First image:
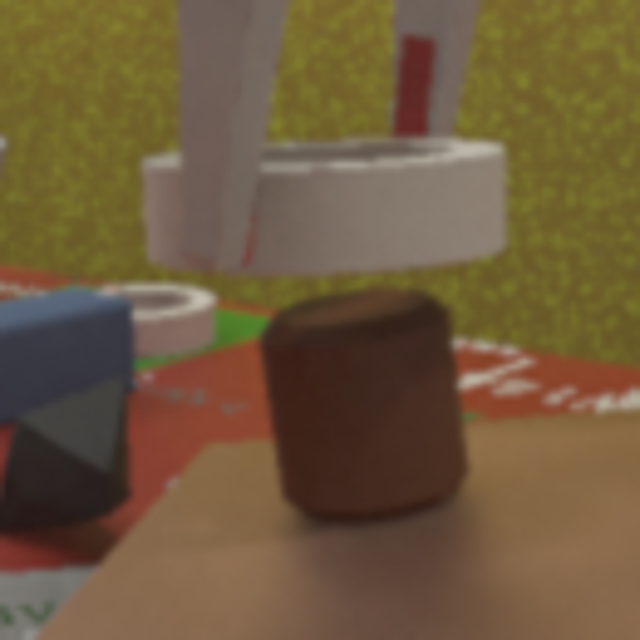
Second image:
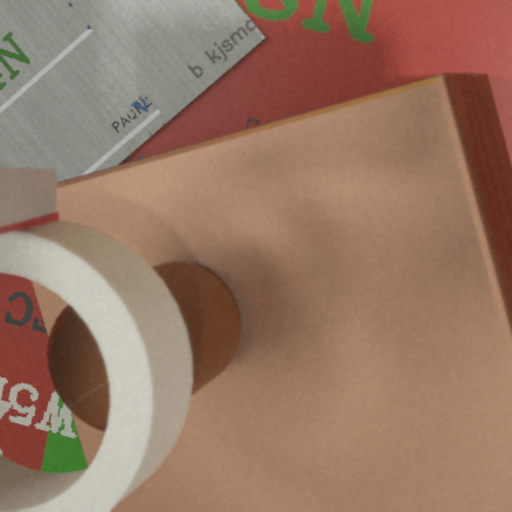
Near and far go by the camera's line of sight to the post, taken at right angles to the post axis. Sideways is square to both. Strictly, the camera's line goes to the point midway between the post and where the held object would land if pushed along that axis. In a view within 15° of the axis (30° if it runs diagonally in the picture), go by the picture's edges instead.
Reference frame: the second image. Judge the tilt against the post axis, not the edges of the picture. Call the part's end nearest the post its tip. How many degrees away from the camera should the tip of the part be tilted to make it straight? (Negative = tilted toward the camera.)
-6°

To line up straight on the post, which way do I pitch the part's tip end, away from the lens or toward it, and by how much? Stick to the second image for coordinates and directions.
Toward the lens, 6°

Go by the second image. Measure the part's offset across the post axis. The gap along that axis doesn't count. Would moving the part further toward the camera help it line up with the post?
Yes

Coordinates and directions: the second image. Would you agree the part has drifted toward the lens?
No

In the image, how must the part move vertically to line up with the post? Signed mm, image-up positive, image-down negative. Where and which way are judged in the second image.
-3.8 mm

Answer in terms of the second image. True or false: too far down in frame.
False
